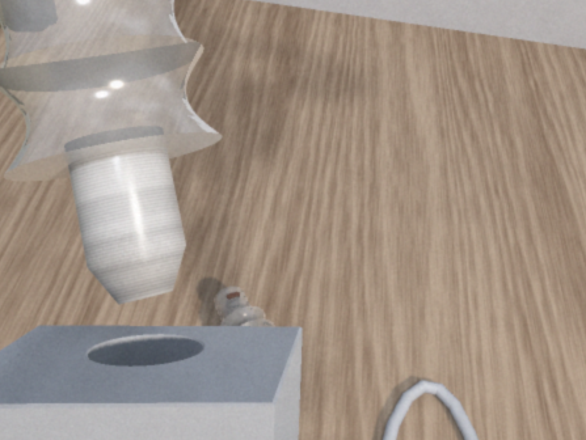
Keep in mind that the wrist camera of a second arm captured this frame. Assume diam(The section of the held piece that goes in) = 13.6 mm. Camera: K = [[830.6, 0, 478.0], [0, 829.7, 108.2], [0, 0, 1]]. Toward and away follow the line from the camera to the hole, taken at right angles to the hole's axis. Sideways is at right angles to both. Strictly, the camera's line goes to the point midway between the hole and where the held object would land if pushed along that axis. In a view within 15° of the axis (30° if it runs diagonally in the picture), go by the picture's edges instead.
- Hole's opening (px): (146, 349)
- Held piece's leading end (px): (145, 297)
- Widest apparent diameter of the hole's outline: 116 px
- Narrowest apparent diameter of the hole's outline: 30 px
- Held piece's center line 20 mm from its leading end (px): (119, 163)
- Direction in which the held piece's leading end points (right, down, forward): [0.24, 0.97, -0.11]
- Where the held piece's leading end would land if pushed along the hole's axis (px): (144, 324)

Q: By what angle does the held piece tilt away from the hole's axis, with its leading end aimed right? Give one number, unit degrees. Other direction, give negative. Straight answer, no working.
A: 12

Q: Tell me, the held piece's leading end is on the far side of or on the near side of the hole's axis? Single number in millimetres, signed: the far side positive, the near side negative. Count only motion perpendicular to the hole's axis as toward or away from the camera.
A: 13.1

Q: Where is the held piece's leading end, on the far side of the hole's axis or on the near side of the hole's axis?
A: Far side

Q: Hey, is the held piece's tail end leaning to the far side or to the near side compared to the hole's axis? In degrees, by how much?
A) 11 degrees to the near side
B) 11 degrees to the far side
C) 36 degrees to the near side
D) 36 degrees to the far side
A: B

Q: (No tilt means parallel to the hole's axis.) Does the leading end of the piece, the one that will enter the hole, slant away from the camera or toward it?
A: toward
